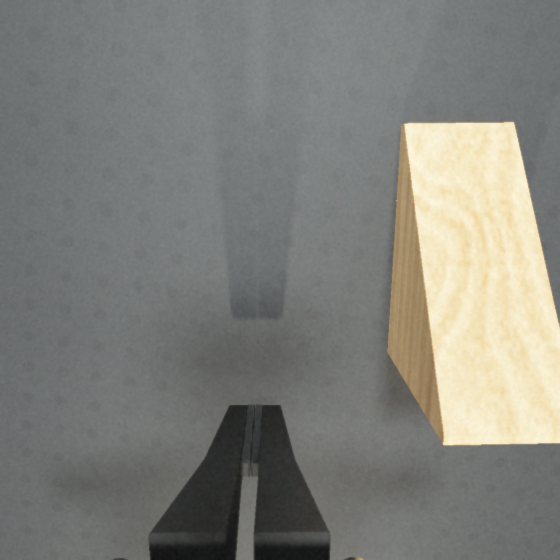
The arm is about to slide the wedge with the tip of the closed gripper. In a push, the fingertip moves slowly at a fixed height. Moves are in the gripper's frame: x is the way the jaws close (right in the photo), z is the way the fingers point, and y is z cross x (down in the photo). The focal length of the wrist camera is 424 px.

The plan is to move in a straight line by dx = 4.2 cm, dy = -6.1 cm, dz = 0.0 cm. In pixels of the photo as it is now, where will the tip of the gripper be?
(421, 194)

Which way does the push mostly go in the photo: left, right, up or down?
up

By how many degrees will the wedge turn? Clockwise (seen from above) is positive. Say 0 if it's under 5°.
16

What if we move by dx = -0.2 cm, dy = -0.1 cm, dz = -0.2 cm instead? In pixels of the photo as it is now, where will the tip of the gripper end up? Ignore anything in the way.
(246, 412)
